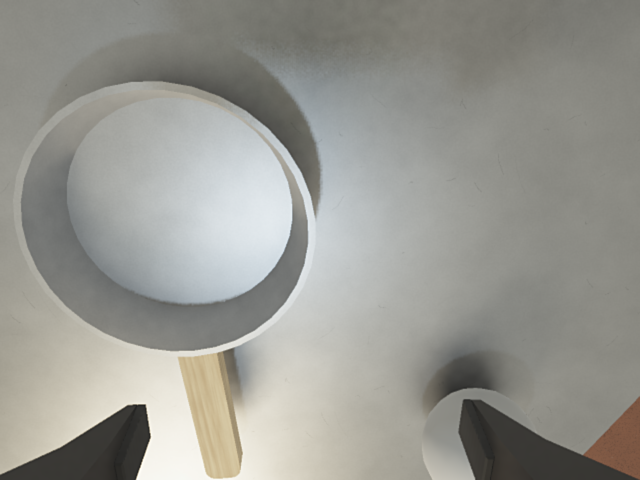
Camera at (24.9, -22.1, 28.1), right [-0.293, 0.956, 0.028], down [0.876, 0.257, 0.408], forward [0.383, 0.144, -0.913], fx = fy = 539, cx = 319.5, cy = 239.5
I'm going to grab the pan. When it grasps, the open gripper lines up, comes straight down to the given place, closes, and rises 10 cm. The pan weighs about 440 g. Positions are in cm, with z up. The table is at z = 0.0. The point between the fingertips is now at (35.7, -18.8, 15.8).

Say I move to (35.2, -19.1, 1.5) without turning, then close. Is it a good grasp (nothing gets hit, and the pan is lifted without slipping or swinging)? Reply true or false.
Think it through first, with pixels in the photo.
Open fingertips: (217, 219) and (388, 218)
Their height above the table: 1.5 cm
Way in: clear.
The fingers overlap it by 2.1 cm from their tips.
Width at the pads: 0.9 cm
Once gripped, the pads press on it about 10° from head-on.
Weight: about 440 g
Center of mass: (180, 228), 6.8 cm horizontally from the middle of where it's gripped
That's more twist than the pads can resist.
Answer: false

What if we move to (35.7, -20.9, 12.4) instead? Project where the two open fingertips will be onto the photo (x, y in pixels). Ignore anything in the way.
(114, 336) and (379, 334)

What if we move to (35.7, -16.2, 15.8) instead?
(237, 438) and (539, 433)

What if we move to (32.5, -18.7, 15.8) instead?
(174, 331) and (510, 328)
